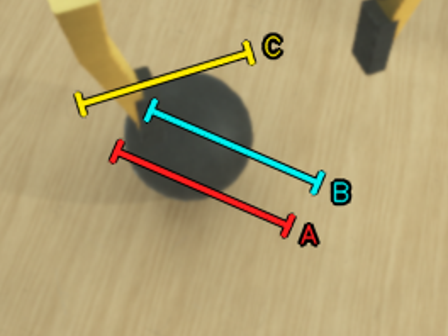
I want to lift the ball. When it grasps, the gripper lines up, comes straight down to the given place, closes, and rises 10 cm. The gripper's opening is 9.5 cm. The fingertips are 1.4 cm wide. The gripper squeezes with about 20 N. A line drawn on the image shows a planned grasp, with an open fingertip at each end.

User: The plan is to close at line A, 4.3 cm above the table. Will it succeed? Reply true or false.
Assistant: false
